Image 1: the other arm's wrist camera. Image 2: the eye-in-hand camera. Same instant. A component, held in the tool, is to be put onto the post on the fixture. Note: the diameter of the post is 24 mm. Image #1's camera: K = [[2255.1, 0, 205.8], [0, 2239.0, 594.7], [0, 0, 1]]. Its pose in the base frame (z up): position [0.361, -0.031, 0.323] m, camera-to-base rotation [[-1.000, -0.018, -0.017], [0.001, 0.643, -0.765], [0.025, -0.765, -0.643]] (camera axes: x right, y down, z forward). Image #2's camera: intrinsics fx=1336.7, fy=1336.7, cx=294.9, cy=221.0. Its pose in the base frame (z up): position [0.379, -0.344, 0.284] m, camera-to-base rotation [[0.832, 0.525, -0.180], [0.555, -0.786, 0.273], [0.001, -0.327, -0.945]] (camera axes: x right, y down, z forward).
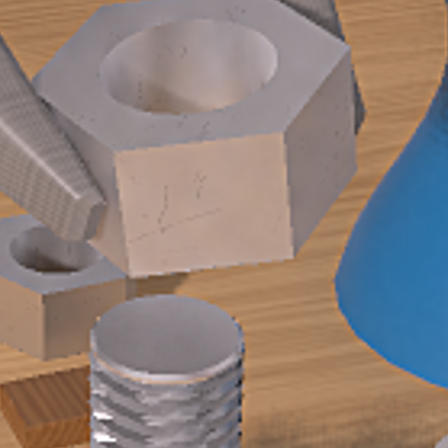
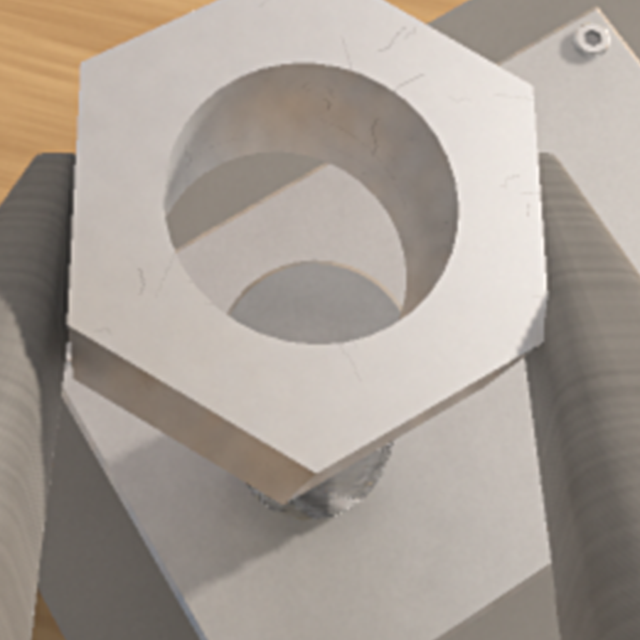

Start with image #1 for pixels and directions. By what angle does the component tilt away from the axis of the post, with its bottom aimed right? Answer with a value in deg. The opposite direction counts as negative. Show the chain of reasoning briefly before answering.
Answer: Bottom at [201, 191]
20 mm back along its center line: [188, 68]
If it were straight, that would be at [205, 62]
The difference has a component of 16.9 px left
At about 7.35 px/mm, that's 16.9 / 7.35 = 2.3 mm
Its tail end leans asin(2.3 / 20) = 7° that way, so its bottom points right
Answer: 7
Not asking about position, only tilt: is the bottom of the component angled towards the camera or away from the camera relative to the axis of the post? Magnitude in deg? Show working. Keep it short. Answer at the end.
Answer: If it were straight, the component would be seen about 60° from end-on
It's seen about 56° from end-on
Its tail end leans 60 - 56 = 4° towards the camera, so its bottom points away from the camera
Answer: Away, 4°
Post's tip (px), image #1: [167, 333]
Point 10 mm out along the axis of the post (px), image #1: [168, 276]
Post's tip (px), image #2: [316, 356]
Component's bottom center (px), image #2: [281, 270]
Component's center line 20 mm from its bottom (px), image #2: [312, 200]
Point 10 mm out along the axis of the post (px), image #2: [318, 334]
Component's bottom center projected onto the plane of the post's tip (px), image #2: [283, 333]
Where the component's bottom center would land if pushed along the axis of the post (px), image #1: [198, 334]
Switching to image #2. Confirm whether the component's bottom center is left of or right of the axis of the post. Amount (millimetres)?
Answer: Left, 3.8 mm
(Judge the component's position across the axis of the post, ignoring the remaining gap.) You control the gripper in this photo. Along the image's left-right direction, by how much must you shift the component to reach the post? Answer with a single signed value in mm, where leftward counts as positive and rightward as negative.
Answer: -3.8 mm
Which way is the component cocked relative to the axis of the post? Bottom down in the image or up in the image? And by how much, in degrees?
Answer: 0°
